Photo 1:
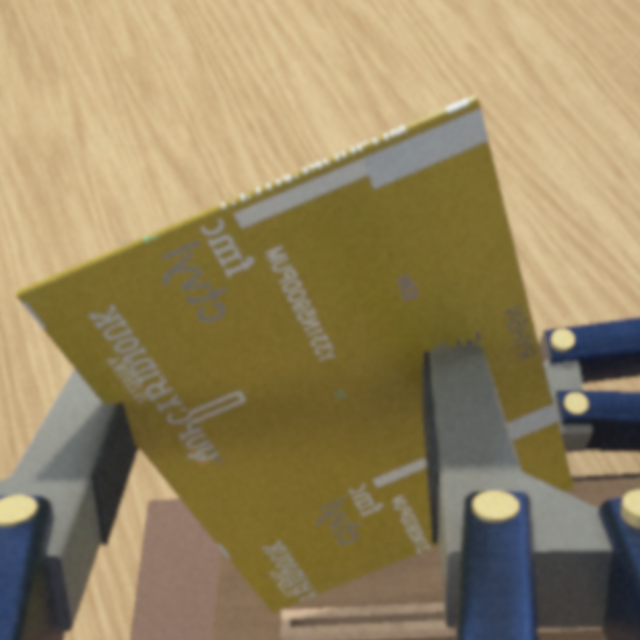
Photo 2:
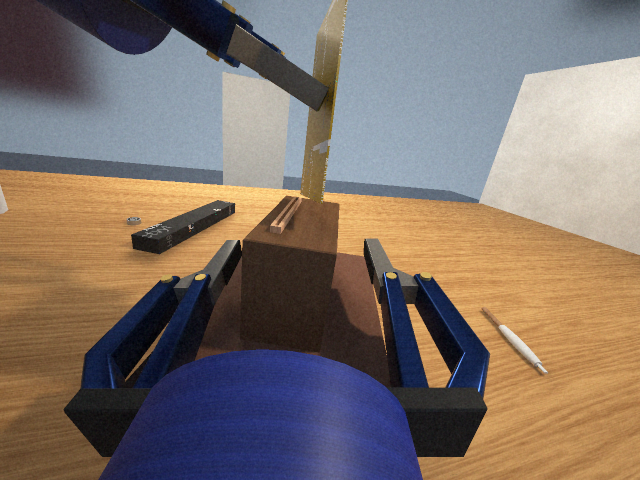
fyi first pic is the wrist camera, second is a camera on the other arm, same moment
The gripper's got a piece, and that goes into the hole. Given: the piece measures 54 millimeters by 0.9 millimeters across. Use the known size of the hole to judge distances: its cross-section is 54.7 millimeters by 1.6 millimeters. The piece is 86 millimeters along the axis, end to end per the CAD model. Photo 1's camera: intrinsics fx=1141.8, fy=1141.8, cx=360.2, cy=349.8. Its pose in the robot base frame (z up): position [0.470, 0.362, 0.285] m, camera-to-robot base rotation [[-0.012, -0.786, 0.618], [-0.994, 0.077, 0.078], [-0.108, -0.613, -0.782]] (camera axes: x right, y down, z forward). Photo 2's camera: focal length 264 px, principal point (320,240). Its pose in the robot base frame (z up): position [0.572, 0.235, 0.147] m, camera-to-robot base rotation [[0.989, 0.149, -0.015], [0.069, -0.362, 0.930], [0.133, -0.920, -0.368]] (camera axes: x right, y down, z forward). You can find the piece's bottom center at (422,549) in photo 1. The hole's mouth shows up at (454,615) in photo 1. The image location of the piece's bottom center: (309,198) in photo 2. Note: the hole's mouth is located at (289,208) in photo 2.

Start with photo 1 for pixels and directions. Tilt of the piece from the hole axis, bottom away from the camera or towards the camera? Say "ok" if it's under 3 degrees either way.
ok
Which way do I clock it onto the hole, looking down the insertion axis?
Clockwise
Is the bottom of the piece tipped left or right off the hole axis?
right
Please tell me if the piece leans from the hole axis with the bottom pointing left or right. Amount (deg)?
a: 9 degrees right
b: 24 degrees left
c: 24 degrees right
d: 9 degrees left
a
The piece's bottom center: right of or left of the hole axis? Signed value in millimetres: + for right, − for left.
-4
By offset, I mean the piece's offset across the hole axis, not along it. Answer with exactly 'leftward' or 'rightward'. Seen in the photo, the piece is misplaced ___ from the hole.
leftward
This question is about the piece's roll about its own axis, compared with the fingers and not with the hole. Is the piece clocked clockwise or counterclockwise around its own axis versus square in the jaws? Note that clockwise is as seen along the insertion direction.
counterclockwise
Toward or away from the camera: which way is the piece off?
Away from the camera
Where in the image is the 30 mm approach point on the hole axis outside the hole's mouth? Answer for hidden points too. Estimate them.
(445,524)
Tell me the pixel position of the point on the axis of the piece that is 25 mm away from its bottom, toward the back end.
(385,475)
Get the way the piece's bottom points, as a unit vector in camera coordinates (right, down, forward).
[0.26, 0.58, 0.77]
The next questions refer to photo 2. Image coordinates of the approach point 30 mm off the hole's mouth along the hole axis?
(294,147)
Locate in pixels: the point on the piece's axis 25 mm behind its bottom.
(314,147)
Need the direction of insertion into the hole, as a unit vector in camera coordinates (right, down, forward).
[-0.13, 0.92, 0.37]
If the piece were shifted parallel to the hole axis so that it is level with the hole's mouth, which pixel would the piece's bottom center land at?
(307,209)
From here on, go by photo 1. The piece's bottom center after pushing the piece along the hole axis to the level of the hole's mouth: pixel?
(424,566)
